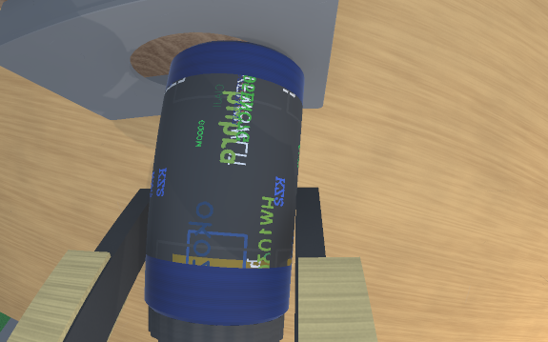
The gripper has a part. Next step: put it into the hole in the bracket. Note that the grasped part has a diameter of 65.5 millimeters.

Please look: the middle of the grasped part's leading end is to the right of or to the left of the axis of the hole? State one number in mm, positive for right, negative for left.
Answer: 17.6

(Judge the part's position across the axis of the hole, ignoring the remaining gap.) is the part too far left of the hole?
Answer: no

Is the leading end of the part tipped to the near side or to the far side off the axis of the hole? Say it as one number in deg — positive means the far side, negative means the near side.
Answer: 1

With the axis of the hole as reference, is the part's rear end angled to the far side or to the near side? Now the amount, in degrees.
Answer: Near side, 1°

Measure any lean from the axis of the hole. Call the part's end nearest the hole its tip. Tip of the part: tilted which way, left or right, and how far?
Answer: 4° to the right

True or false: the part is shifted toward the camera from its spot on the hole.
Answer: True

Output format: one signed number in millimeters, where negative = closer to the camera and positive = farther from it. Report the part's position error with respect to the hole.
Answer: -5.9

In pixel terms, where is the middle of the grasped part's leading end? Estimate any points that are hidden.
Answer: (237,73)

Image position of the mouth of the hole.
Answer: (202,70)

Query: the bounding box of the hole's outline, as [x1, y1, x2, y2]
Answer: [129, 32, 276, 95]

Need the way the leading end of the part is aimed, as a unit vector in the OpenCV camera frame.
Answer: [0.07, -1.00, 0.06]

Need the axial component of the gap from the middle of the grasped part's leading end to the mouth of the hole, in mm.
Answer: 3.7 mm

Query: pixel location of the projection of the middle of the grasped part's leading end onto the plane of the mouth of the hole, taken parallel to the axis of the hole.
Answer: (237,66)

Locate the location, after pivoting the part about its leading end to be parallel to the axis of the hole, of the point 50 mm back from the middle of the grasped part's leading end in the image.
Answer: (233,174)
